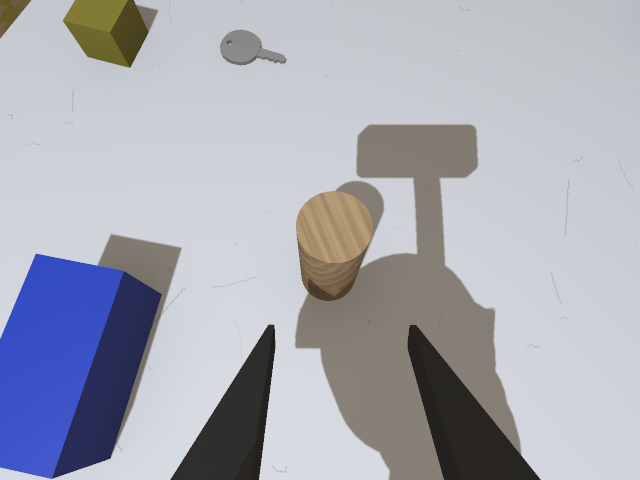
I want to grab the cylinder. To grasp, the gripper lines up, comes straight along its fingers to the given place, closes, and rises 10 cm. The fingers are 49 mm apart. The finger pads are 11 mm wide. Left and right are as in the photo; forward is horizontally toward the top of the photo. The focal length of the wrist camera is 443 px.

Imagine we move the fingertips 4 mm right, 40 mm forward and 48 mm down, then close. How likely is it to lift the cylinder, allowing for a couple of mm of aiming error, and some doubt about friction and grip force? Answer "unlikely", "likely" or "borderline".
borderline

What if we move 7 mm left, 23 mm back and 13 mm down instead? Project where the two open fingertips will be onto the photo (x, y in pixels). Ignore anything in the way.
(258, 400) and (387, 400)

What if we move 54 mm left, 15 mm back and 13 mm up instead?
(106, 377) and (256, 377)

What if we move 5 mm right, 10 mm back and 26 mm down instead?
(290, 366) and (408, 366)

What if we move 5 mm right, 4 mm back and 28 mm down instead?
(292, 351) and (407, 351)

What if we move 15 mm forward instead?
(276, 293) and (405, 293)

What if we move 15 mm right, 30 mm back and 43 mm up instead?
(316, 434) and (509, 434)

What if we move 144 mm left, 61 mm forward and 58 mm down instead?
(16, 229) and (109, 229)

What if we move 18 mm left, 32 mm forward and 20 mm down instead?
(239, 265) and (353, 265)
